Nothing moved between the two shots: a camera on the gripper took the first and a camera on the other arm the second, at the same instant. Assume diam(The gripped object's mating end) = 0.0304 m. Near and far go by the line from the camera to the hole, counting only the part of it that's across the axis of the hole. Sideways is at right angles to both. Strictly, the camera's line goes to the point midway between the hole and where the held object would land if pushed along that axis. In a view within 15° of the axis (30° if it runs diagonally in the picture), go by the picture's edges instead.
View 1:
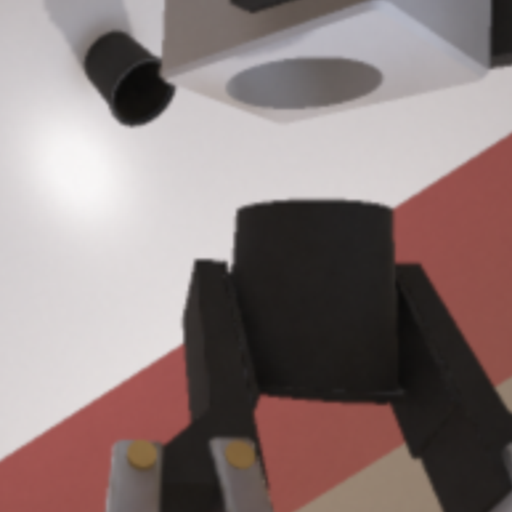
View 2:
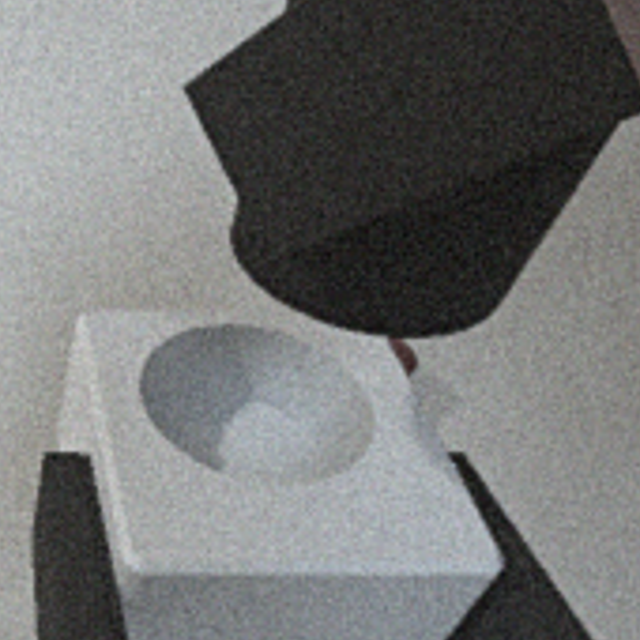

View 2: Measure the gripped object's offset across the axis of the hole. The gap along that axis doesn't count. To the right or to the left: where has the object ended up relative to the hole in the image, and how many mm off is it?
To the right, 6 mm
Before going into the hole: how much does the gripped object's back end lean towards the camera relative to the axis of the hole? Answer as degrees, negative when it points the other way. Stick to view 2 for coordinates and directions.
0
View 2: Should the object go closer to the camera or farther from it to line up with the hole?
Farther
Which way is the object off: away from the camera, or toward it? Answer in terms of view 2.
toward
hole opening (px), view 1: (301, 85)
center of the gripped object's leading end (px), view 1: (311, 212)
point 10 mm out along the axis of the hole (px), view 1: (299, 130)
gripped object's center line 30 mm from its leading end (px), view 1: (307, 358)
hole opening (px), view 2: (254, 398)
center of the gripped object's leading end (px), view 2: (363, 253)
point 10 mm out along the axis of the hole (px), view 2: (275, 345)
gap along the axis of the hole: 29 mm
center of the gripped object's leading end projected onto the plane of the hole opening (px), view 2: (289, 426)
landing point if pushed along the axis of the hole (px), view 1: (315, 75)
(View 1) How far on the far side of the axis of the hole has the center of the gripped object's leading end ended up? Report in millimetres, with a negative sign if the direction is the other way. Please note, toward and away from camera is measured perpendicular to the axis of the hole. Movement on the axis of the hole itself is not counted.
-6
